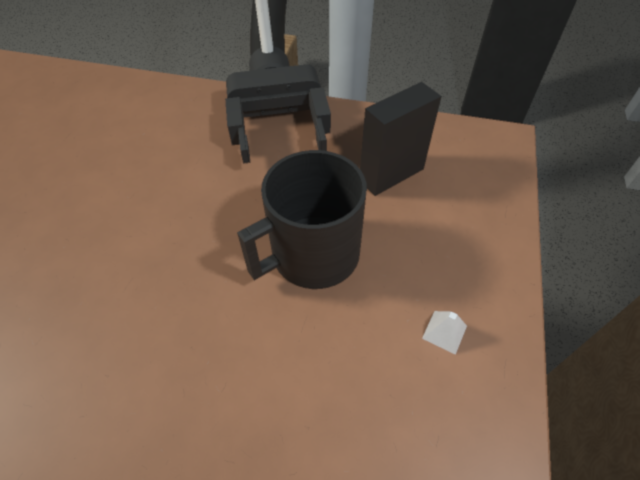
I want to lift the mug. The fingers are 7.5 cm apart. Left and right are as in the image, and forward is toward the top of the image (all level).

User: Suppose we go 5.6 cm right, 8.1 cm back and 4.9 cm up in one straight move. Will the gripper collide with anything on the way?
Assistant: Yes
